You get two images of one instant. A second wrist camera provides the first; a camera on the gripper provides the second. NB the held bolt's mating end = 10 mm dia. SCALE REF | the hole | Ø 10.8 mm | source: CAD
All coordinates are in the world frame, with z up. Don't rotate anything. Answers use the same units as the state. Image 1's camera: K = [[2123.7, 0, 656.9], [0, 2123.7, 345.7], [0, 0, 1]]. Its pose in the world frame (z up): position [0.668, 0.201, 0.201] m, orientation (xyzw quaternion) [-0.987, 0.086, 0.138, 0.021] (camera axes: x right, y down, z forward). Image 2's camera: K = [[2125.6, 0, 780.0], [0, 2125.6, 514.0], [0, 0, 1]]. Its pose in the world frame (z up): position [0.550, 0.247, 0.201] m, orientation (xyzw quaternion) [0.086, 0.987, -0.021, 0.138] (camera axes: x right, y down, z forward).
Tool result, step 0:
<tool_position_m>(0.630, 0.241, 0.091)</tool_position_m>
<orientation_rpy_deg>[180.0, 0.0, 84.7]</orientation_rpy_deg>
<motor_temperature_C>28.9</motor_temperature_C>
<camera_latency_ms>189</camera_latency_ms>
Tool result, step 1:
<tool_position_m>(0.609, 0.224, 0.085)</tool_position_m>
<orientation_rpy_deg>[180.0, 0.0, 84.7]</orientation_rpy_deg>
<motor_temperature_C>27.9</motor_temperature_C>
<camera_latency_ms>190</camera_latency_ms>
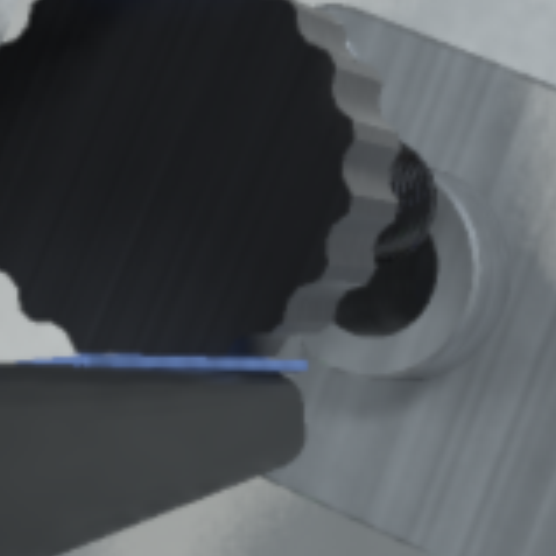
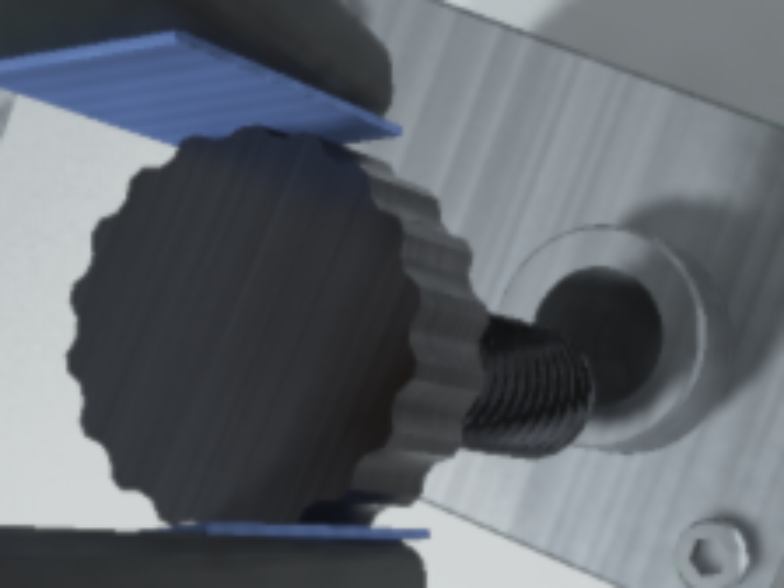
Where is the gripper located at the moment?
(0.609, 0.224, 0.085)
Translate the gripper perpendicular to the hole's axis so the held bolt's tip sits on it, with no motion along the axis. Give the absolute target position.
(0.606, 0.220, 0.085)
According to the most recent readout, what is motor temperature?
27.9 C
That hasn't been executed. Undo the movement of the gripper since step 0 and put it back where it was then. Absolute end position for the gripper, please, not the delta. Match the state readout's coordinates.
(0.630, 0.241, 0.091)
